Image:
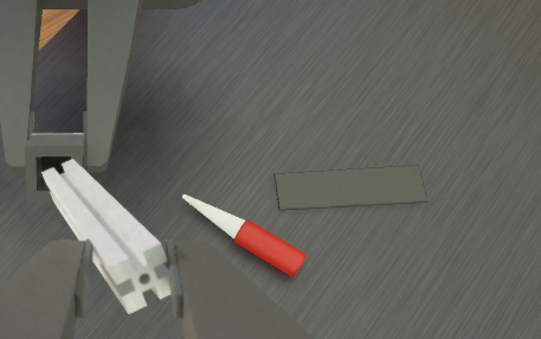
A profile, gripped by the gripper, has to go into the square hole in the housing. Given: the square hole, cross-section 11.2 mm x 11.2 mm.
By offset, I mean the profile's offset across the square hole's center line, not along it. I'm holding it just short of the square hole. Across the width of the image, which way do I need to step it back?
To the left.

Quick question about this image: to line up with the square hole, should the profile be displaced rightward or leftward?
It should be displaced leftward.

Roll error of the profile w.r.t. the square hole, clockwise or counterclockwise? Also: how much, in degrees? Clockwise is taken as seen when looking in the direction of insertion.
counterclockwise, 20°

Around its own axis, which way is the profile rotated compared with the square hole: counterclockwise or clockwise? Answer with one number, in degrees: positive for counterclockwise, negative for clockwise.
+20

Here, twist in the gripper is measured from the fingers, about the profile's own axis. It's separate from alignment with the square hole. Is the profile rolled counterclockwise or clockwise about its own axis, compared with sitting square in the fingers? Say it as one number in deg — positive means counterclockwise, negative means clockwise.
+20

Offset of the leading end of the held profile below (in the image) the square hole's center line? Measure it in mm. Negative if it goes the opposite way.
-1.9

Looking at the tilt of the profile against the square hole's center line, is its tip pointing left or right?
left

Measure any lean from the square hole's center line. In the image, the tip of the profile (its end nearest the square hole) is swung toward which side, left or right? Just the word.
left

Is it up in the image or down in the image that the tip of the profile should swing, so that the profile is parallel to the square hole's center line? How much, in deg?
up, 1°

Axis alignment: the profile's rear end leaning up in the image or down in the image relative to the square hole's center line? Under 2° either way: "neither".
neither
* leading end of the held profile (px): (63, 180)
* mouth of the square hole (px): (53, 173)
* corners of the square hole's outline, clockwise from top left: (35, 156), (71, 156), (71, 190), (36, 191)
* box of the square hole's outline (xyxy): [35, 156, 71, 191]
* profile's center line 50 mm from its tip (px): (106, 232)
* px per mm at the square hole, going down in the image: 3.0
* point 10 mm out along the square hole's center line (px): (51, 181)
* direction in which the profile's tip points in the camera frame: [-0.27, -0.25, 0.93]

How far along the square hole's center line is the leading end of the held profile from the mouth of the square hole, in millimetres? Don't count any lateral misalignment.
Unclear from nearly end-on: probably 11 to 32 mm. A look from the side would settle it.
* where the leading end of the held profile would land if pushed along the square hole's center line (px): (66, 168)
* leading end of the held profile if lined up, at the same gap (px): (50, 187)
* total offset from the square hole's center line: 4.4 mm
